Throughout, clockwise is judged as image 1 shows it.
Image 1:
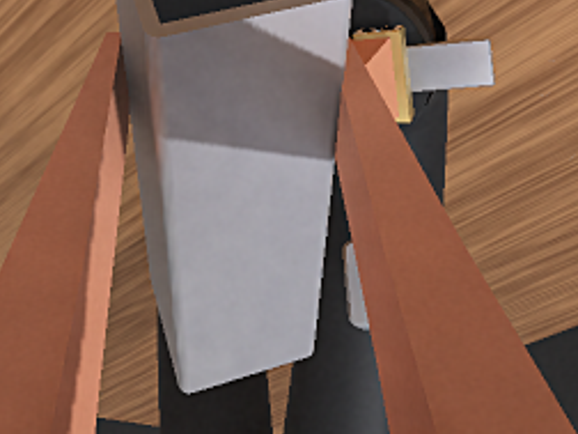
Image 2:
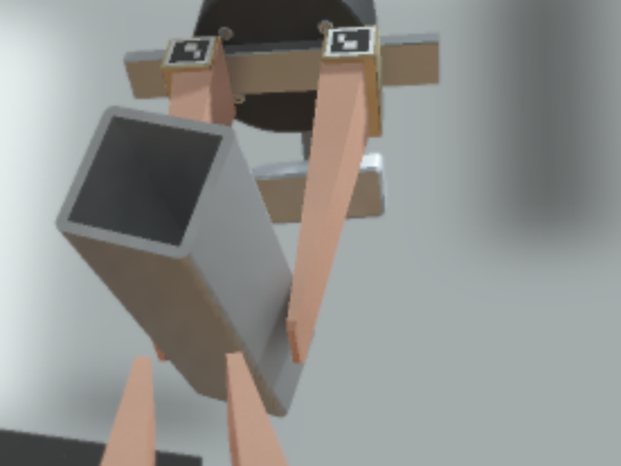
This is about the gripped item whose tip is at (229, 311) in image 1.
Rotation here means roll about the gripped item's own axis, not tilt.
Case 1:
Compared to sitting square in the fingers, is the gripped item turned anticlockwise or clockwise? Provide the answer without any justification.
Anticlockwise
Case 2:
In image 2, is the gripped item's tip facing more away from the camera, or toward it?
Toward
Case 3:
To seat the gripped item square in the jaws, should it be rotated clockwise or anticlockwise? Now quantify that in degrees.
Clockwise, 15 degrees
